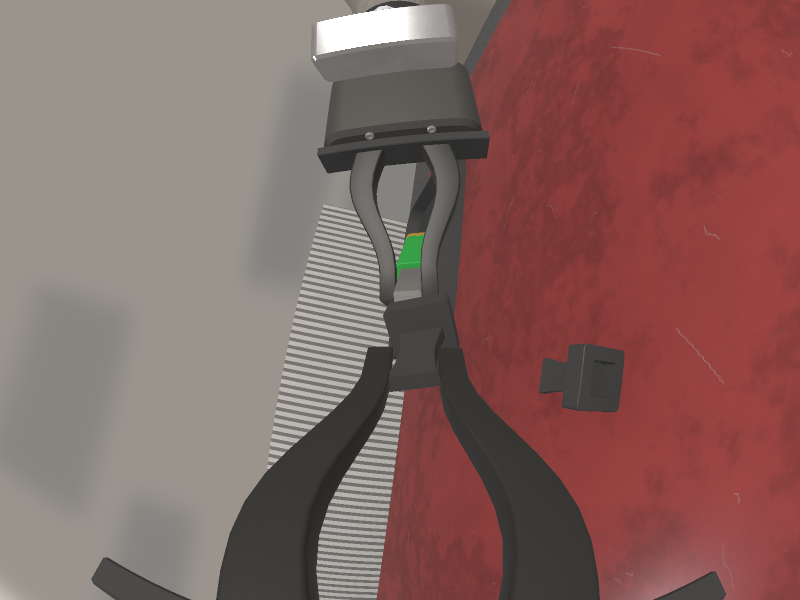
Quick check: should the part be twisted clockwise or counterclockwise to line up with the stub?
clockwise

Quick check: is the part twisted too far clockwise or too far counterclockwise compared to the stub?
counterclockwise

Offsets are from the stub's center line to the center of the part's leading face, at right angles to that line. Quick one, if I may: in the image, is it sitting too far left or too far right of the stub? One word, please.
right

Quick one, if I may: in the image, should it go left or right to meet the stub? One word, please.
left

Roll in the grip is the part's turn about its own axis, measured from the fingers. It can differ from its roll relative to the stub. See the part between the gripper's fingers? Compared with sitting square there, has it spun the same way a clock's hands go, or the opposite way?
It has spun the opposite way to a clock's hands, by 15°.

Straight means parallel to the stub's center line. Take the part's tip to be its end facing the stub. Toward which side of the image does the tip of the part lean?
Right

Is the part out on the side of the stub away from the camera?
No

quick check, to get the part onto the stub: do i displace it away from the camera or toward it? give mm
away from the camera, 2.2 mm

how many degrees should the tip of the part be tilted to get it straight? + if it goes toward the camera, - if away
-2°
